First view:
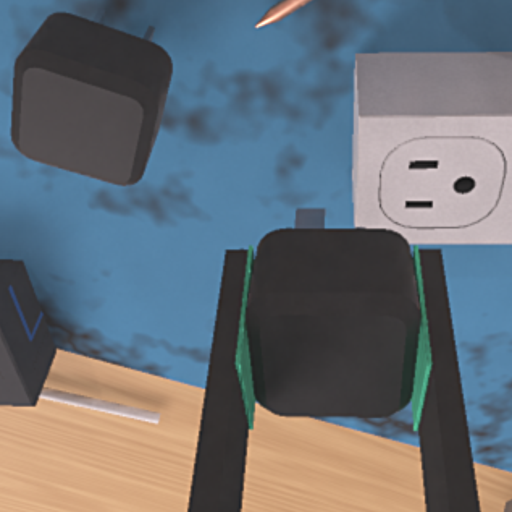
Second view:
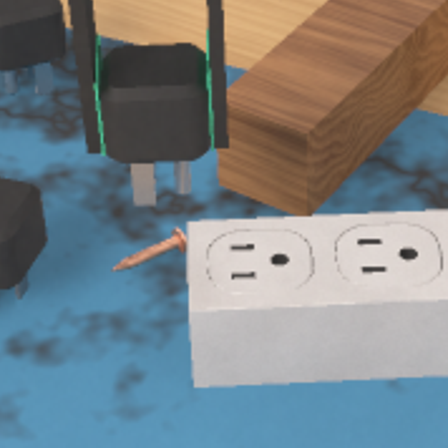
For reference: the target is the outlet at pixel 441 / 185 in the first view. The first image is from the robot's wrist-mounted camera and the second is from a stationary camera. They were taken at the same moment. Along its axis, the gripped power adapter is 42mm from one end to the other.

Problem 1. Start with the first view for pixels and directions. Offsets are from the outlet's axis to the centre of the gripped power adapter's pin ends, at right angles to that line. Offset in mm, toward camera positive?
9 mm

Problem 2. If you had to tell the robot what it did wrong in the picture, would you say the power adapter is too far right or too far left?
I'd say it's too far left.

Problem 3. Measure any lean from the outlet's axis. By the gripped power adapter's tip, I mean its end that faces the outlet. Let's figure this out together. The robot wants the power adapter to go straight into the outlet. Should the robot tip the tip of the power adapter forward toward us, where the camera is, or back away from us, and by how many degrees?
Forward toward us, 7 degrees.

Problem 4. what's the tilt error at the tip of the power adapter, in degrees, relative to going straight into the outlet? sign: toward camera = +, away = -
-7°

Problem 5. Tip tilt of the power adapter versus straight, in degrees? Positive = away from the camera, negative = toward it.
+7°
